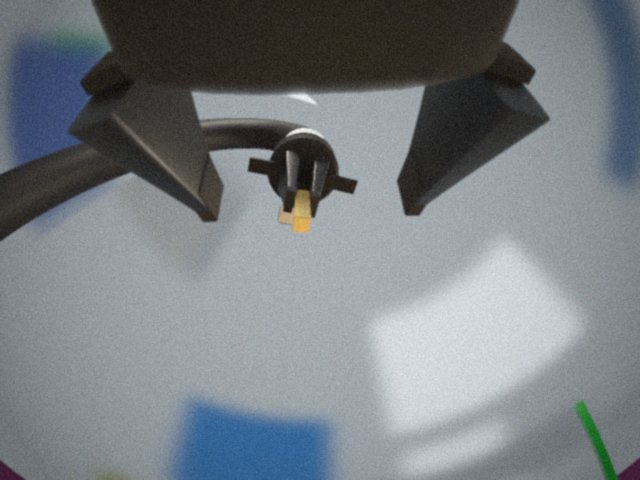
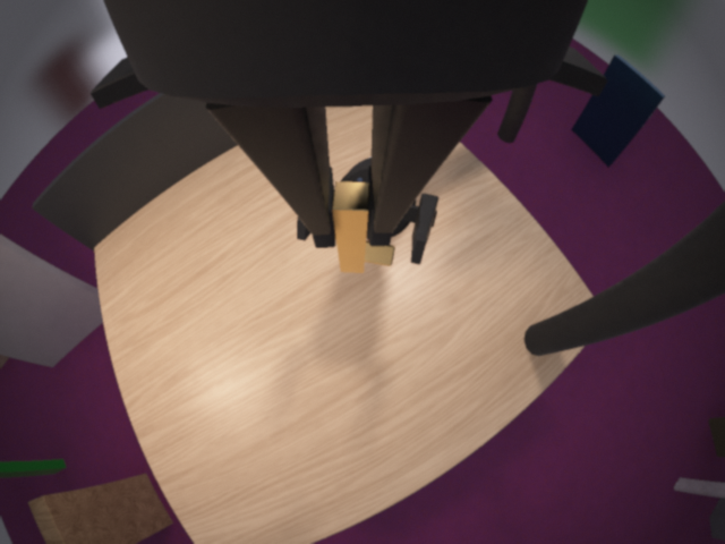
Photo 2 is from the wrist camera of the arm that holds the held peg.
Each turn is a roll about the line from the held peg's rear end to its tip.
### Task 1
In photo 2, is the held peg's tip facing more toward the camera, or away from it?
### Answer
away
